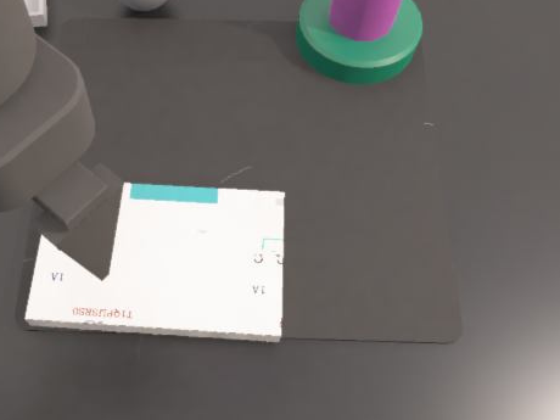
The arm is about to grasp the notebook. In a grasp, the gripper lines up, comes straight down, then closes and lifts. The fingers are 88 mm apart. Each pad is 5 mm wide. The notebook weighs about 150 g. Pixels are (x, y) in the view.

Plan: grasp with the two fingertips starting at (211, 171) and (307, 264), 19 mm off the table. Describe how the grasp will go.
The fingers miss it, and close on air.
